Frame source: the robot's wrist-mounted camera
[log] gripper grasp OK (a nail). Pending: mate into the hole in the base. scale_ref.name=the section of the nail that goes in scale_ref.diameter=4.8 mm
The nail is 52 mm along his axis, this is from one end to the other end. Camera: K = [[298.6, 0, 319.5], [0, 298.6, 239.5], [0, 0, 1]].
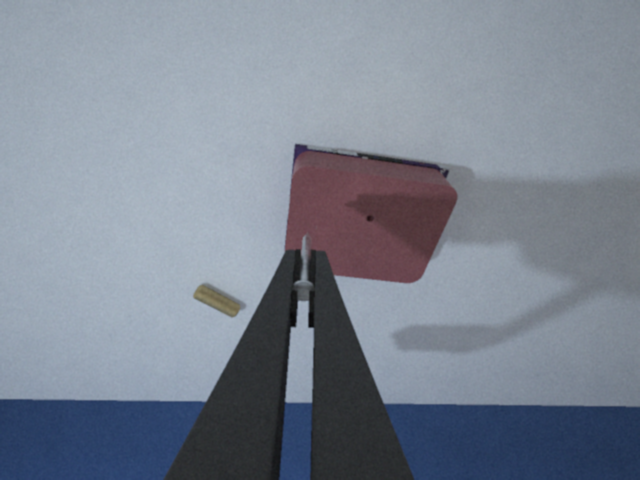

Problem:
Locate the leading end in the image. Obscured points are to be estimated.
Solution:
(307, 233)

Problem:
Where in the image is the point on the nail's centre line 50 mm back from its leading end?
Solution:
(303, 288)

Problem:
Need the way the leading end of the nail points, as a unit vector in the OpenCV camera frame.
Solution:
[0.00, -0.50, 0.87]

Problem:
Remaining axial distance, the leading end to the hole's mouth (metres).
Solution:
0.0375 m

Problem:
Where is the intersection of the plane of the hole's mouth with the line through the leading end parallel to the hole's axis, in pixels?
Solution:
(309, 202)

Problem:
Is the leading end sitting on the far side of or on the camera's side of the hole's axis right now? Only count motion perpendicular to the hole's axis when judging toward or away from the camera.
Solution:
camera's side

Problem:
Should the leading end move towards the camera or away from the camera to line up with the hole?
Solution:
away

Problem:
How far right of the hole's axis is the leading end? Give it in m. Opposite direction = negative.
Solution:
-0.0402

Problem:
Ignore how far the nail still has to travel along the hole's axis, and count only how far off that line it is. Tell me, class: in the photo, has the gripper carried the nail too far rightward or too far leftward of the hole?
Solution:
It has carried it too far leftward.

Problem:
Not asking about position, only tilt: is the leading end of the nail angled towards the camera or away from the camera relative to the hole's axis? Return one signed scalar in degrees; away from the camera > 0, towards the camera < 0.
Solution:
+5

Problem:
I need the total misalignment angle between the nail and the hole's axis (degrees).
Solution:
5 deg
